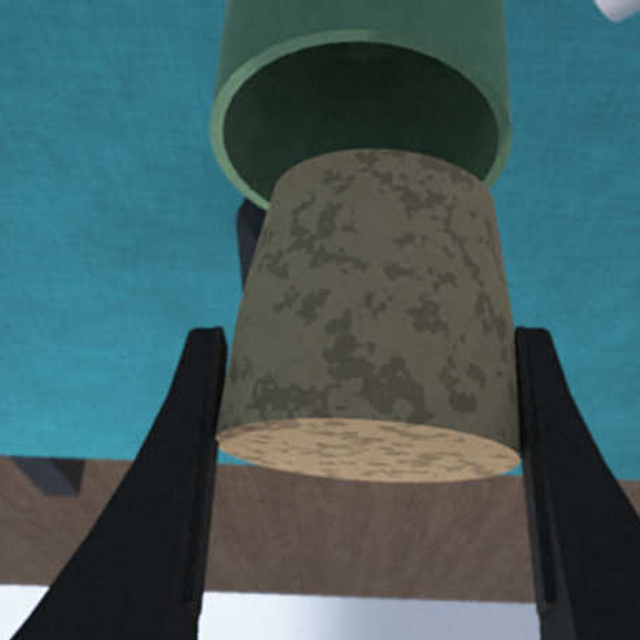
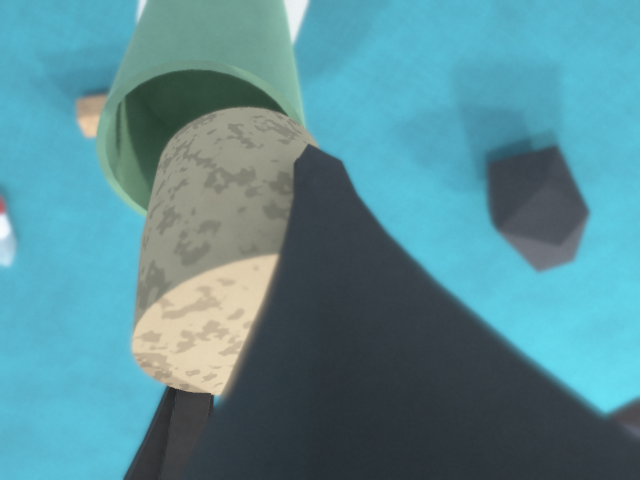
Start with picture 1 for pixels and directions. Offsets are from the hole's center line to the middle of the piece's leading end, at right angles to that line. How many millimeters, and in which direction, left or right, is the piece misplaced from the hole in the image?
2.7 mm, right
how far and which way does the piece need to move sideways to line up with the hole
2.7 mm left
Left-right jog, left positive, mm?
2.7 mm
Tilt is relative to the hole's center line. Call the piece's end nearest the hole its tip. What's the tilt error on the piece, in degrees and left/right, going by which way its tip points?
2° right
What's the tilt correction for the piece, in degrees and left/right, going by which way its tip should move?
2° left
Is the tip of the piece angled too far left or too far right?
Too far right
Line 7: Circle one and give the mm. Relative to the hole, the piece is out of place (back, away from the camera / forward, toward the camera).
Back, away from the camera, 4.9 mm
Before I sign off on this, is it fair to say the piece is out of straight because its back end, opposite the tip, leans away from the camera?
Yes
